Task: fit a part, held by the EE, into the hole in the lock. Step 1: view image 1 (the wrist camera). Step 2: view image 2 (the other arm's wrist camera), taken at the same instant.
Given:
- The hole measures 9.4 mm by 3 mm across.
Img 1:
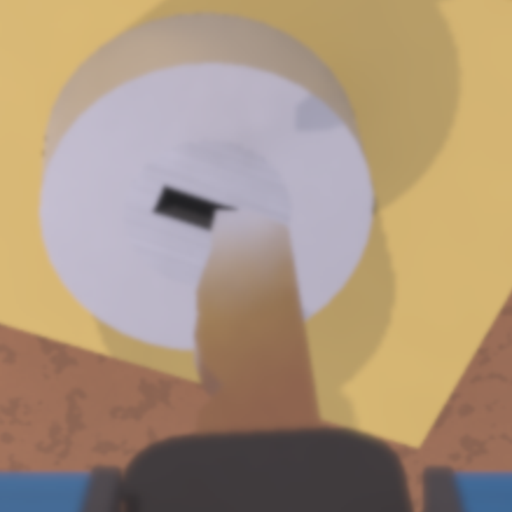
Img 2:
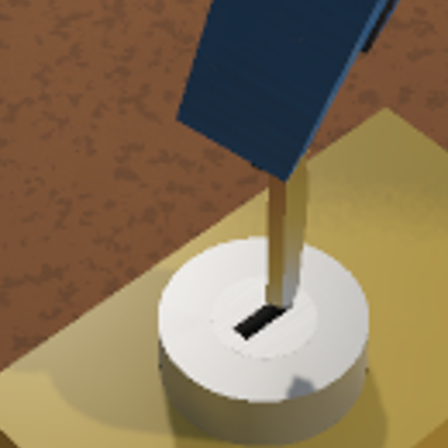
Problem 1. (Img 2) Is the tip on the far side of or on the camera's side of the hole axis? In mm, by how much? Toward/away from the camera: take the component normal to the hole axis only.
Camera's side, 3 mm
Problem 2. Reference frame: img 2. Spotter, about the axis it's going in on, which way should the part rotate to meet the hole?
Clockwise
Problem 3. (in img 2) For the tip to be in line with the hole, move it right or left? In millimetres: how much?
Left, 3 mm
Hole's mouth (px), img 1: [207, 214]
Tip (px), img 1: [232, 222]
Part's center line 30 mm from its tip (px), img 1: [258, 446]
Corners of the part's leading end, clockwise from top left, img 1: [216, 210], [248, 209], [248, 234], [217, 235]
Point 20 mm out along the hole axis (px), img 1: [219, 343]
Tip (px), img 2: [286, 296]
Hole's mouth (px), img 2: [263, 316]
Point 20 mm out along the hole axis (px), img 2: [265, 219]
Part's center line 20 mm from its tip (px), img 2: [289, 195]
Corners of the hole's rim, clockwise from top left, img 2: [231, 328], [280, 293], [295, 305], [246, 341]
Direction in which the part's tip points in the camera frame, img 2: [-0.05, 0.68, 0.74]
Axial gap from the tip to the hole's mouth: 8 mm
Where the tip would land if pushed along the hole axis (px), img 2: [285, 335]
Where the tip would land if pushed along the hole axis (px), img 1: [227, 174]
